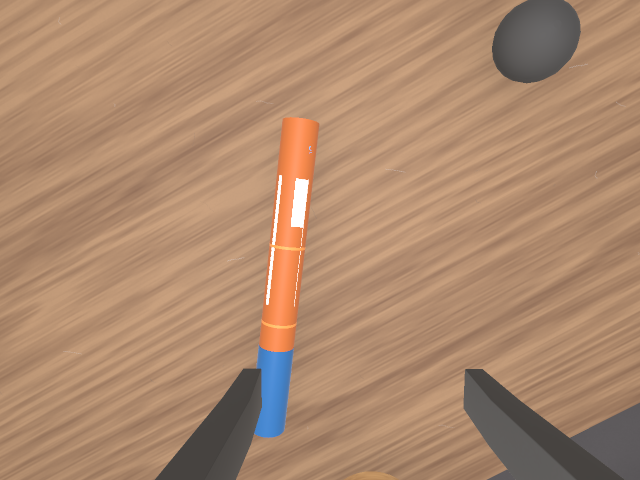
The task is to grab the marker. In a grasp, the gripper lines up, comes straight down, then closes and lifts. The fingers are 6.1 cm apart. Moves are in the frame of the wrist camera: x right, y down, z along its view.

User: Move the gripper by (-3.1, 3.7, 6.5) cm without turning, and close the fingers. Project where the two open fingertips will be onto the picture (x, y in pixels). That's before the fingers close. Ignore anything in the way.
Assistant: (216, 413) and (345, 413)

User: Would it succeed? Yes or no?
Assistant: Yes

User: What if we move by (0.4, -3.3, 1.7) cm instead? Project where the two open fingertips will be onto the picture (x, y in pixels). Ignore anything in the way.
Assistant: (280, 274) and (457, 274)

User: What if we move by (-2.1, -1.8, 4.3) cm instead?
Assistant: (226, 303) and (373, 304)

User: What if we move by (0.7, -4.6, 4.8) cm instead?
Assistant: (294, 236) and (437, 236)
